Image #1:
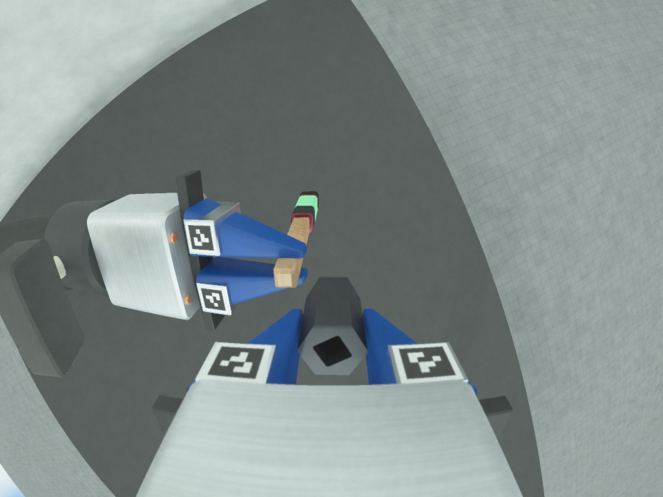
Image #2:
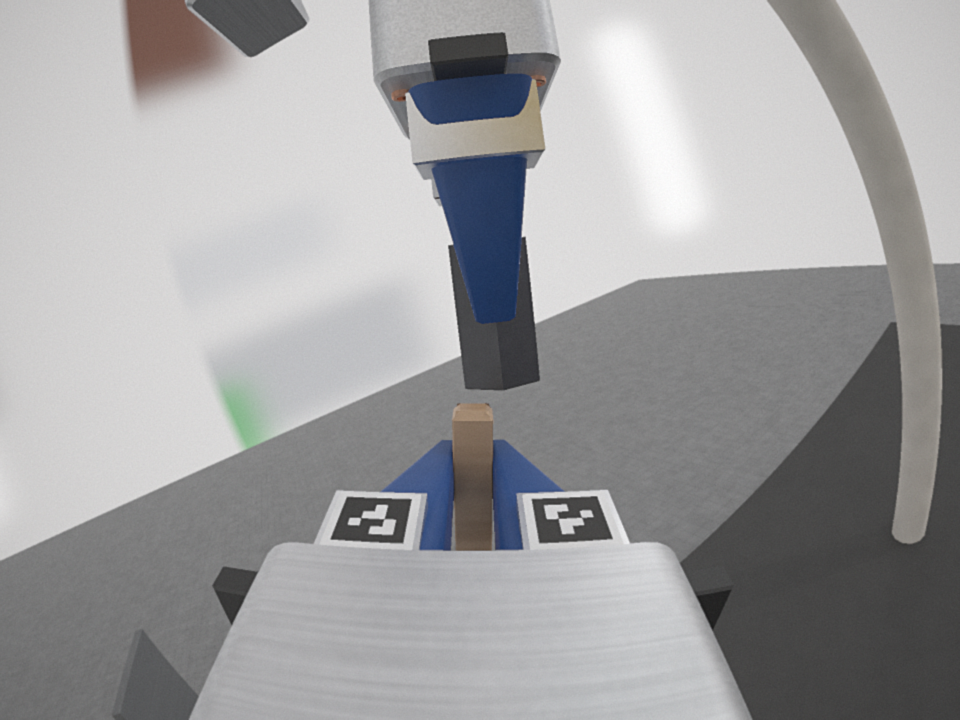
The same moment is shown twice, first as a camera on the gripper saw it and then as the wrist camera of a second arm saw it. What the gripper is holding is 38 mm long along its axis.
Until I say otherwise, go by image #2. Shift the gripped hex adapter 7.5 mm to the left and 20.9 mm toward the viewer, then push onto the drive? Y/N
No. Tilt the gripped hex adapter's rear end 6° to the right, pivoting on its leading end. Roll it 29° clockwise, as seen from its rear end. Then make that move, and guide it straight on.
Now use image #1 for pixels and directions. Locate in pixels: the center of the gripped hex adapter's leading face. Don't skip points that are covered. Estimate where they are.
x=333, y=298
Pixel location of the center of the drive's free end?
x=284, y=280
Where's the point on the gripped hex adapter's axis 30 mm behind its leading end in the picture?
x=332, y=337
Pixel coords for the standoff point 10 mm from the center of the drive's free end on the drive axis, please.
x=280, y=292
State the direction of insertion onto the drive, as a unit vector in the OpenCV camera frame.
[0.02, -0.42, 0.91]
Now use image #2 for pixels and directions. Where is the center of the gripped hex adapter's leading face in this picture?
x=502, y=380
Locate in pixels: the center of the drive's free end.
x=472, y=407
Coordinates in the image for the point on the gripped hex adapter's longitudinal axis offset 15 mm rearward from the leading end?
x=496, y=327
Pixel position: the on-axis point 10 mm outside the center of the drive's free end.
x=472, y=366
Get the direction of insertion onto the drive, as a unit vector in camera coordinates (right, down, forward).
[0.00, 0.98, 0.21]
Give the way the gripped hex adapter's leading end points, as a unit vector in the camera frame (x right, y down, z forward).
[0.11, 0.98, 0.19]
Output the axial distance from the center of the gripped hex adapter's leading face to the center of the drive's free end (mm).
1.3 mm
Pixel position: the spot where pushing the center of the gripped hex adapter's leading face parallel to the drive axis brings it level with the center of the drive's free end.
x=501, y=384
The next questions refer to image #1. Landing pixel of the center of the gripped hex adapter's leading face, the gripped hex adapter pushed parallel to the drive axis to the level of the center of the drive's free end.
x=333, y=296
